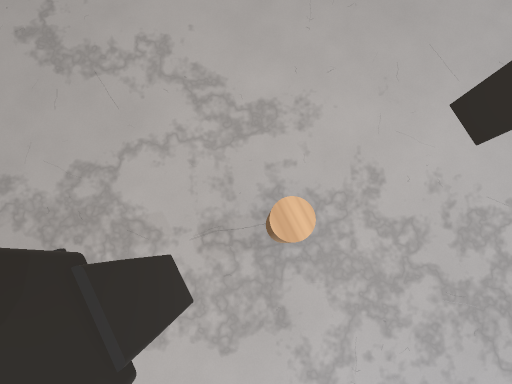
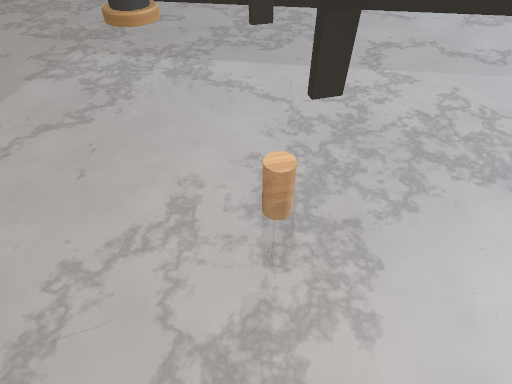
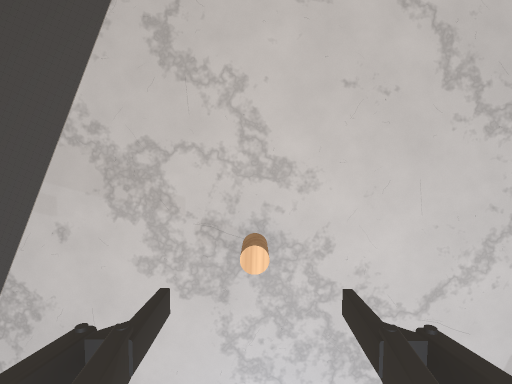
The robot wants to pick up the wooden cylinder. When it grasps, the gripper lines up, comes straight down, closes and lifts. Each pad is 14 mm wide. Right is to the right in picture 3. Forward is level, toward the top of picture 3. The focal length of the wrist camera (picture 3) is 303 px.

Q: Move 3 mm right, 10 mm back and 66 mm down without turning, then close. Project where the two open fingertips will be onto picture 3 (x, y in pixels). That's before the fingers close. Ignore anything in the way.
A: [199, 275] and [320, 276]

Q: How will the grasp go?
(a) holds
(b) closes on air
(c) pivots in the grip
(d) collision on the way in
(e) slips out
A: b

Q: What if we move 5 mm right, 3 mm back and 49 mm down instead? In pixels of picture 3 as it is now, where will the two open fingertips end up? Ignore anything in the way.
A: [197, 273] and [328, 274]

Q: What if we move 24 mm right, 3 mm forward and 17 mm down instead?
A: [220, 282] and [375, 283]

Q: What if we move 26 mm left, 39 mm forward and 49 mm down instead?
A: [151, 213] and [285, 214]

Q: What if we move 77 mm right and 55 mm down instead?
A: [301, 267] and [429, 267]
